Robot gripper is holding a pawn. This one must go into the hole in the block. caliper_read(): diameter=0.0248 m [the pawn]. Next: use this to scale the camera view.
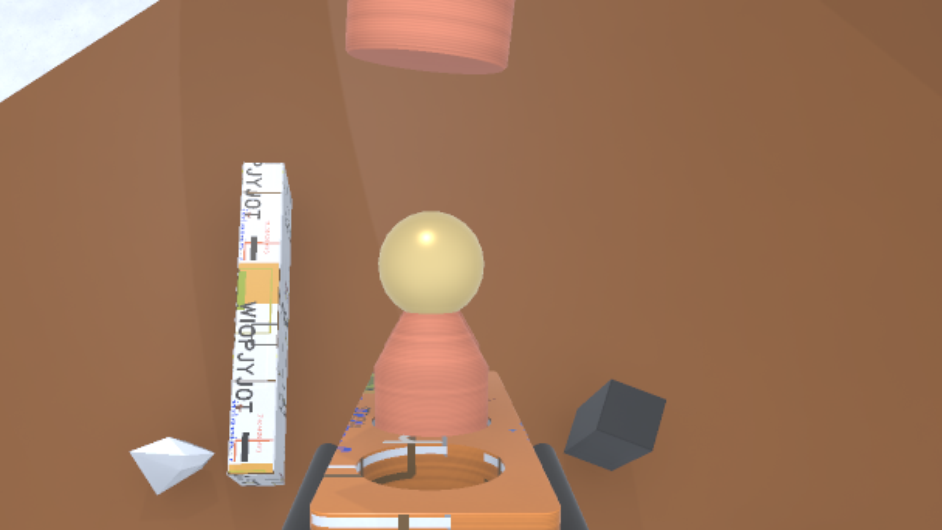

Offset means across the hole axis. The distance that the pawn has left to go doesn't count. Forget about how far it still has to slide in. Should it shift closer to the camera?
No
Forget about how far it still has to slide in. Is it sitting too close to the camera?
Yes
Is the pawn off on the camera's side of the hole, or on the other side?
the camera's side
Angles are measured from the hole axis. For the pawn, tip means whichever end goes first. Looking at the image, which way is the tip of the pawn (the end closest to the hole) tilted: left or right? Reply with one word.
left
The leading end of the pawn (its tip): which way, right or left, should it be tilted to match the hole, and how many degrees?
Right, 5°
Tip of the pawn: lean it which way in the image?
Right
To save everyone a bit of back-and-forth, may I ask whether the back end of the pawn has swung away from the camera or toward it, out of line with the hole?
Toward
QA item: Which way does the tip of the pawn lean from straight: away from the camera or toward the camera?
The tip leans 7° away from the camera.
